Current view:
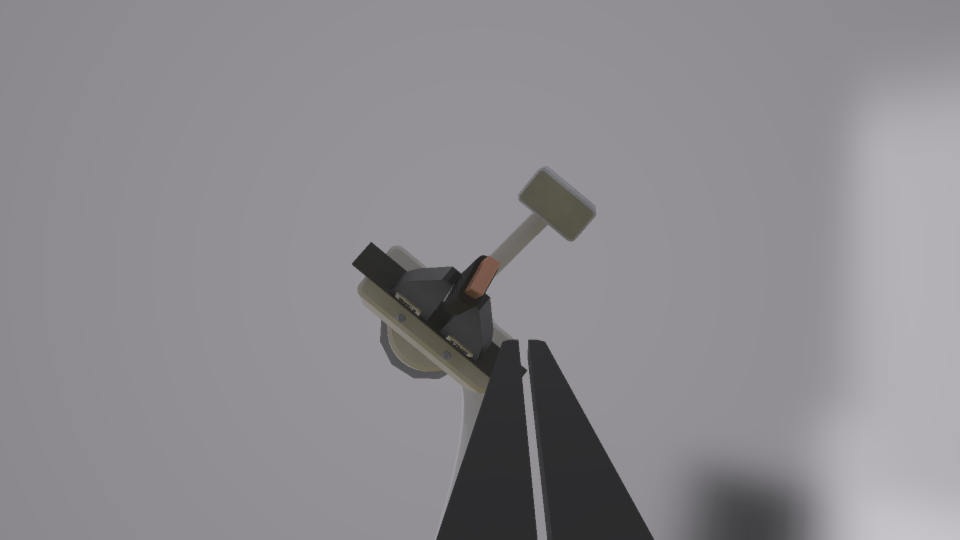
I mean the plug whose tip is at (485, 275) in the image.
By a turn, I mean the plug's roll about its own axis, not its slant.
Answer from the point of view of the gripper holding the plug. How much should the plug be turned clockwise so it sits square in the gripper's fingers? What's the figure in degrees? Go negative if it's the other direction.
-10
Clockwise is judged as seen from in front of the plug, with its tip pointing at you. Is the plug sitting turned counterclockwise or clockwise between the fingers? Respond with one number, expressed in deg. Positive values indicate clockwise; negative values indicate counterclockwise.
-10
